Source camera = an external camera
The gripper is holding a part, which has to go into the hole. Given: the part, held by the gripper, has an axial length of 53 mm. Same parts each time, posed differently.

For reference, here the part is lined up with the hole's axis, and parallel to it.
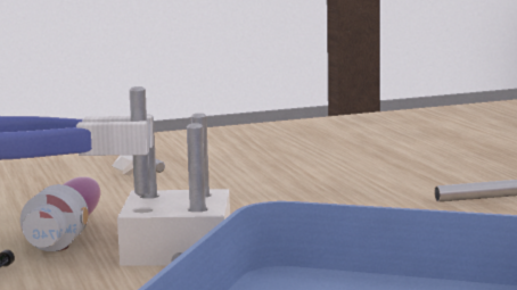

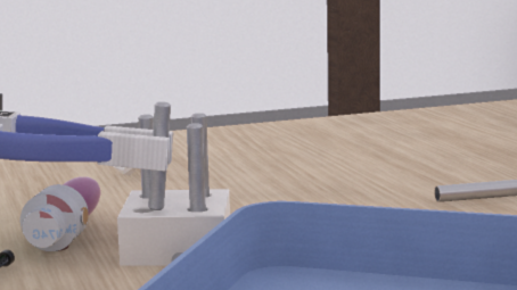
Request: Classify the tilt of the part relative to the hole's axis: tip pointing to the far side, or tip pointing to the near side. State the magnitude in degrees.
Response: 1° to the far side
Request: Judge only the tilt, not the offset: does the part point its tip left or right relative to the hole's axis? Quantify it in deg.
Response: 6° left
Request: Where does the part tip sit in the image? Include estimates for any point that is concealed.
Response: (155, 208)
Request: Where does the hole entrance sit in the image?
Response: (143, 209)

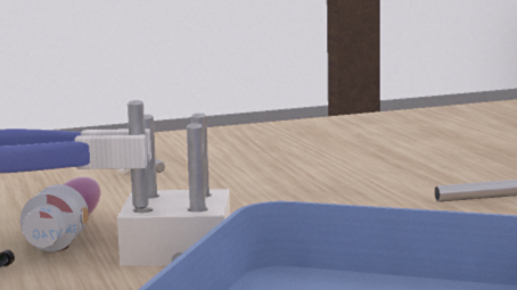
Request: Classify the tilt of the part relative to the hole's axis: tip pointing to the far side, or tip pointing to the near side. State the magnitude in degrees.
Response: 0°
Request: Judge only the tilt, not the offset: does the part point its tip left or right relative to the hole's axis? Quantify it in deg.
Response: 0°
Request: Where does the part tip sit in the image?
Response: (140, 207)
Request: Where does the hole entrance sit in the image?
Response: (143, 209)

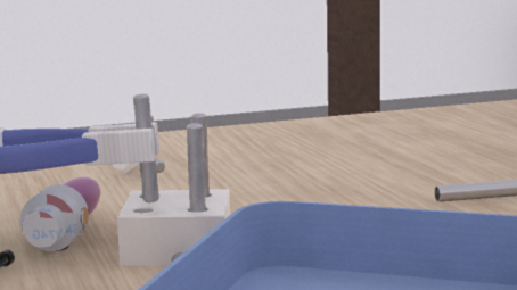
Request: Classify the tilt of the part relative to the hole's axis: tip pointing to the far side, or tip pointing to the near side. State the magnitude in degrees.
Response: 1° to the near side
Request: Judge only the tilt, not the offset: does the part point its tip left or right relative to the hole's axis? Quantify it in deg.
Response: 3° right
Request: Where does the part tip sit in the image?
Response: (151, 201)
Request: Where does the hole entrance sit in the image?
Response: (143, 209)

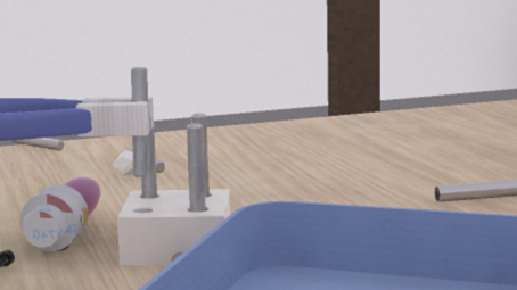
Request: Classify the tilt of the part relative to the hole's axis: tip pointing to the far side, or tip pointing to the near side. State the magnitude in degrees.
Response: 8° to the near side
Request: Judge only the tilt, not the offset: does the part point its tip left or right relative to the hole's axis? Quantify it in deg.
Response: 2° left
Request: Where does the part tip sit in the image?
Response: (141, 176)
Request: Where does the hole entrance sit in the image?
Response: (143, 209)

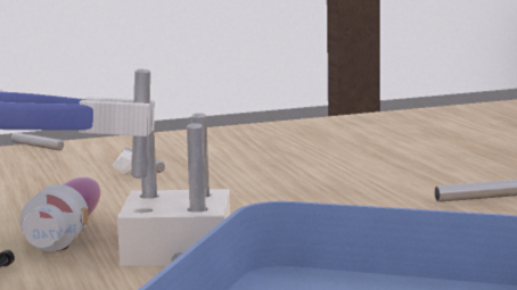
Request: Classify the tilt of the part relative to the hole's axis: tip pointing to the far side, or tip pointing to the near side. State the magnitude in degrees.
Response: 3° to the near side
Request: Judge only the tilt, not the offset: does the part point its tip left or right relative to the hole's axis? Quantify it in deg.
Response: 5° left
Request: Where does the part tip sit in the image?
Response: (139, 177)
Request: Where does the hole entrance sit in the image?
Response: (143, 209)

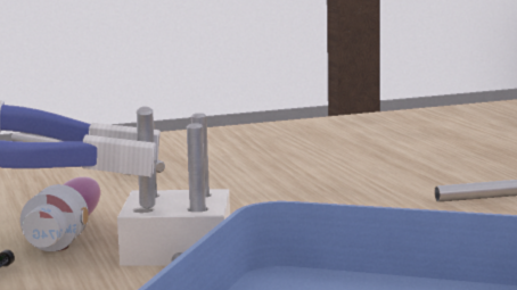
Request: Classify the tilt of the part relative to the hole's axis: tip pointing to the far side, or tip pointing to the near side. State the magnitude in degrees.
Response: 17° to the far side
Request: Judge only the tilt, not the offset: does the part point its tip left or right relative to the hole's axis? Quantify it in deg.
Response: 1° left
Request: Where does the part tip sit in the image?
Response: (147, 205)
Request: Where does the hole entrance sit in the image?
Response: (143, 209)
